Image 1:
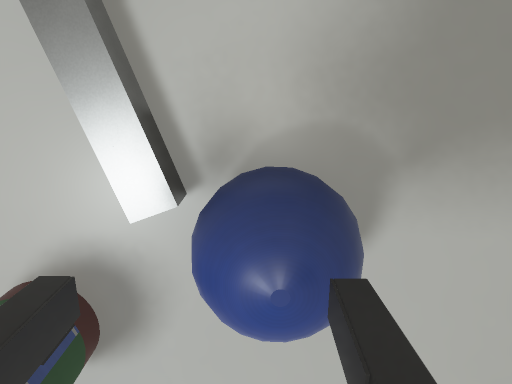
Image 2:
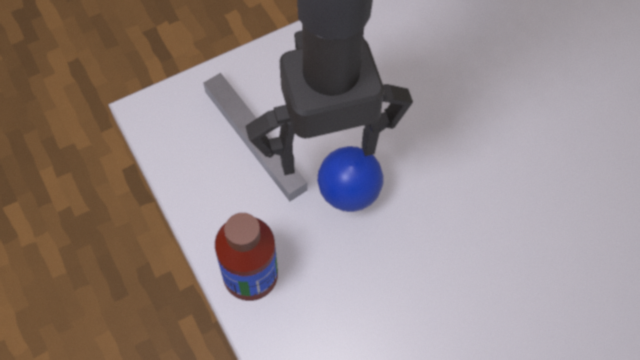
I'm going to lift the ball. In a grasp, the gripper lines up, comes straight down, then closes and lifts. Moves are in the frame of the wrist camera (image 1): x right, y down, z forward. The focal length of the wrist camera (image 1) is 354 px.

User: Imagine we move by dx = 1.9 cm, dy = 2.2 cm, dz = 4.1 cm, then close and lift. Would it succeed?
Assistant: No.

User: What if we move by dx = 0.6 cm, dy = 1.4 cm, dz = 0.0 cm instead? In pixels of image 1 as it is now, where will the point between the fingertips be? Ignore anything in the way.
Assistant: (226, 353)
